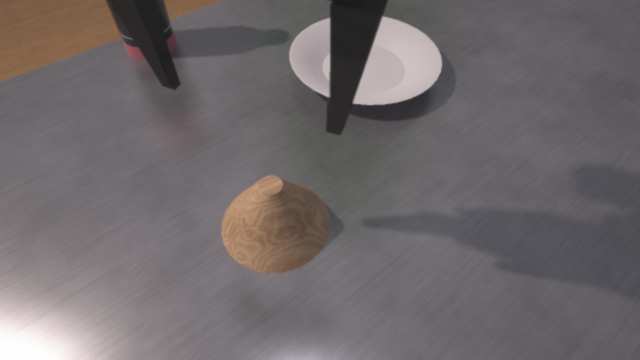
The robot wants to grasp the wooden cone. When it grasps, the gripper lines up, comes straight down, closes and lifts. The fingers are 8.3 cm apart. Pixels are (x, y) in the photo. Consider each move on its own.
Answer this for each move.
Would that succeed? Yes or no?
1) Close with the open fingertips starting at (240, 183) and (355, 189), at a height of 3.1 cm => No
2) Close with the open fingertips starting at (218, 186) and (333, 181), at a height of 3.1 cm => No
